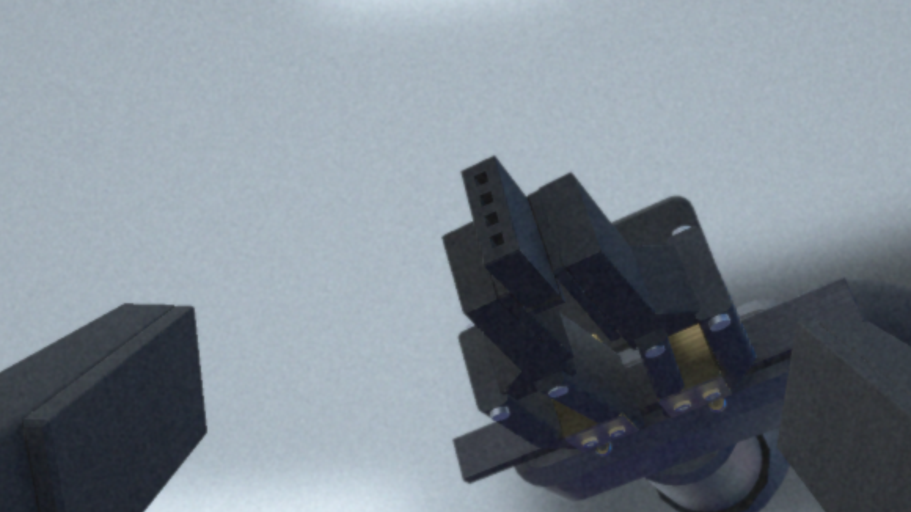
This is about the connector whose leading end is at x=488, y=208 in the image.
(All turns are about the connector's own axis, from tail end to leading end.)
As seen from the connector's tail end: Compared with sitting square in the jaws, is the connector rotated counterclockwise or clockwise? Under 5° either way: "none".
none

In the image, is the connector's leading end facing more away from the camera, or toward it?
Toward

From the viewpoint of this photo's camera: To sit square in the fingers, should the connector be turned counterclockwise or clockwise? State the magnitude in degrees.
Counterclockwise, 3°
